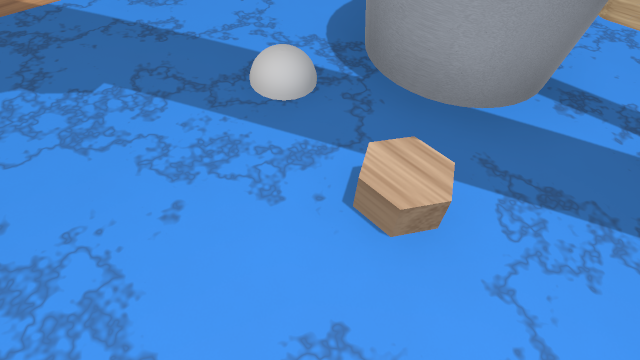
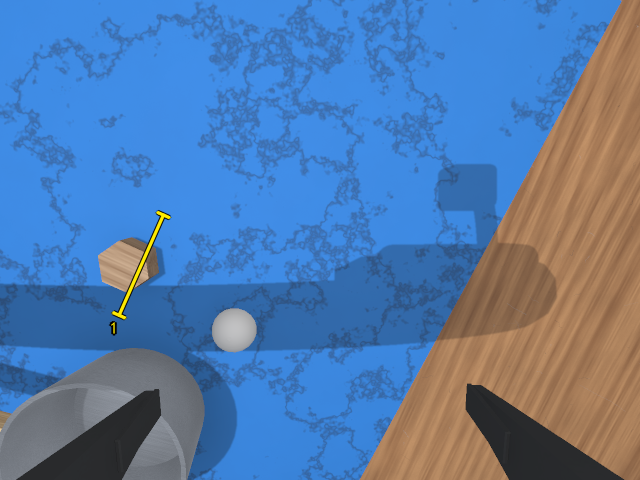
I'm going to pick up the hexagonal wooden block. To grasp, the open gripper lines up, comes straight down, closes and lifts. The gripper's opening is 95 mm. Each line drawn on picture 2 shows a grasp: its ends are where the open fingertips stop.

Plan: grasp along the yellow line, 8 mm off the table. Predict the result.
It's held firmly, and lifts cleanly.
